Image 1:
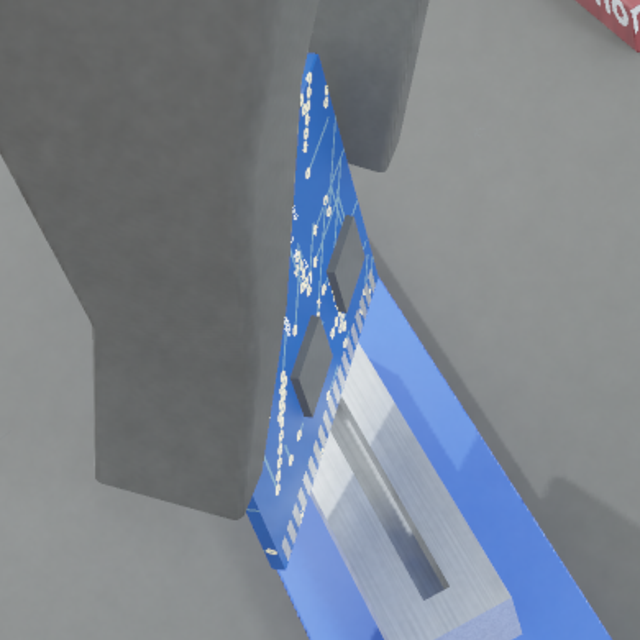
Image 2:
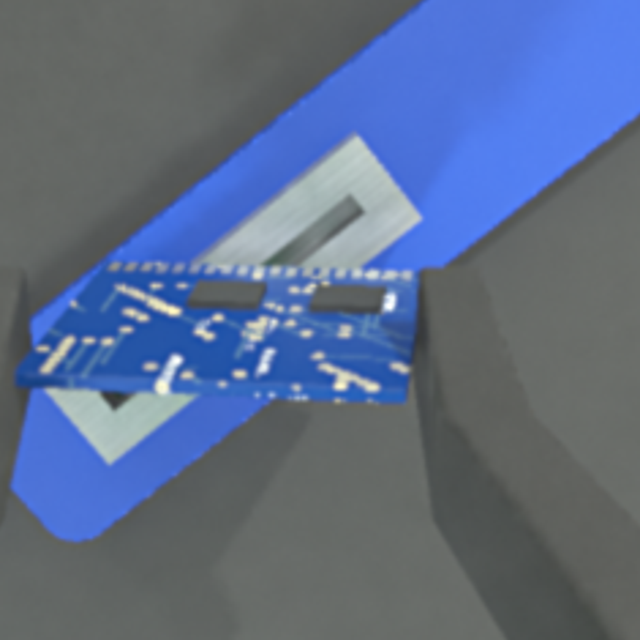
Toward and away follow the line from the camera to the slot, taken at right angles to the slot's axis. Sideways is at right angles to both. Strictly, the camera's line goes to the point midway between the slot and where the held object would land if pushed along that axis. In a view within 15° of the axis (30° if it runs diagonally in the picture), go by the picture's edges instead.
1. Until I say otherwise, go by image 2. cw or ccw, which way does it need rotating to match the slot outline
ccw
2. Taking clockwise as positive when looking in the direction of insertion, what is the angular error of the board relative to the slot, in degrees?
38.7°
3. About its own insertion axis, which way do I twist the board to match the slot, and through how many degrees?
Counterclockwise, through 38.7 degrees.
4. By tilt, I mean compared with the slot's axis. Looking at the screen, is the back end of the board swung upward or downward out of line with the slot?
downward
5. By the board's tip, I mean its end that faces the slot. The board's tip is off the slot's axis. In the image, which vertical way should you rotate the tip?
Down
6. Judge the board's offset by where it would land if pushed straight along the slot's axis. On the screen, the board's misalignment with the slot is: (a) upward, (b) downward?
(a) upward
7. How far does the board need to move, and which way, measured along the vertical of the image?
4.9 mm toward the bottom
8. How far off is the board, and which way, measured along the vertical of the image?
4.9 mm toward the top
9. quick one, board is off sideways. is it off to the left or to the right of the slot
to the right
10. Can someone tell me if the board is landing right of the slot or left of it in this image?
It's landing right of it.
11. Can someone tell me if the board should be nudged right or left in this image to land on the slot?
It should be nudged left.
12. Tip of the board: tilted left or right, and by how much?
Right by 7.9°
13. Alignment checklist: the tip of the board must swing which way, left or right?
left
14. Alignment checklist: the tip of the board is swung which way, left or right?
right
